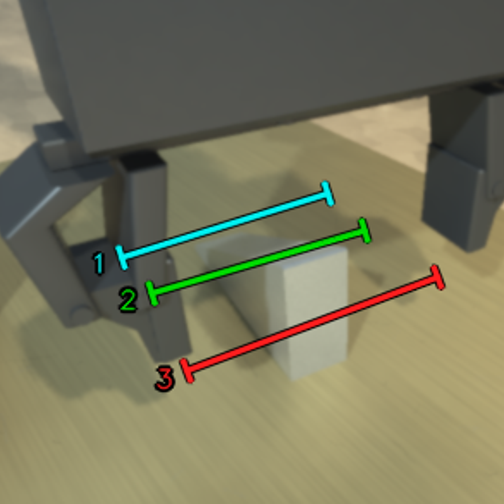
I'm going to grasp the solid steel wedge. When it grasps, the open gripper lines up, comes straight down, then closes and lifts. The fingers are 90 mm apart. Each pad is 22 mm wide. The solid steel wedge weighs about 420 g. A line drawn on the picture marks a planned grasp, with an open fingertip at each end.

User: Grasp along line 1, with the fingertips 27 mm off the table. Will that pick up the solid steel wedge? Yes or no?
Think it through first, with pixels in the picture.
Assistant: Open fingertips: (121, 257) and (327, 193)
Way in: clear.
Between the pads: nothing. They close 4 mm short of it.
Answer: No
